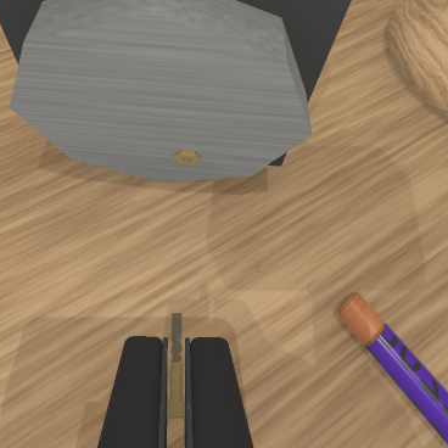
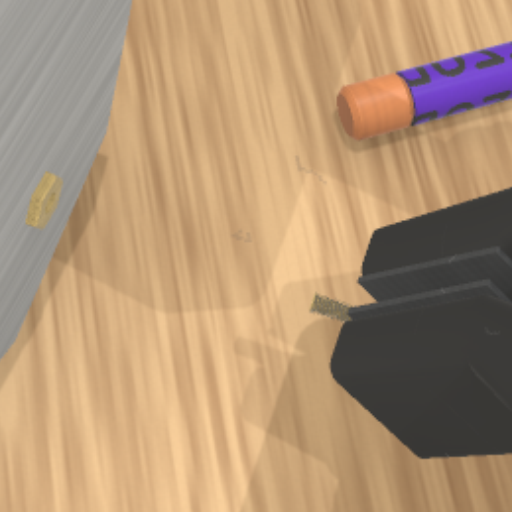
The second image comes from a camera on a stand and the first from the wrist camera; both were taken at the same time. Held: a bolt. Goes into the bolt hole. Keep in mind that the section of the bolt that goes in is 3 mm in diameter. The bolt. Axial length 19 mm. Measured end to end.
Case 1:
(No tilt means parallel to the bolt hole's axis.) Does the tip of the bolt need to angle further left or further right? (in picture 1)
Further right
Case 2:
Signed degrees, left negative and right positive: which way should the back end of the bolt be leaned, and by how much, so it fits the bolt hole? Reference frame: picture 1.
-4.9°
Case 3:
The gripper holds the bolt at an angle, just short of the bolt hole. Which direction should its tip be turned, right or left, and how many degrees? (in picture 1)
Right, 4.9 degrees
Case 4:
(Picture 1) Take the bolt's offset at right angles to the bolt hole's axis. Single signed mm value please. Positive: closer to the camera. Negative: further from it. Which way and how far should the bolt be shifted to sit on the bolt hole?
-1
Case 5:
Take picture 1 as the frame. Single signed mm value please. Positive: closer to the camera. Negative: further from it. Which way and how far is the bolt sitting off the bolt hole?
1
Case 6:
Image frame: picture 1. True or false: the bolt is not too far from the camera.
True
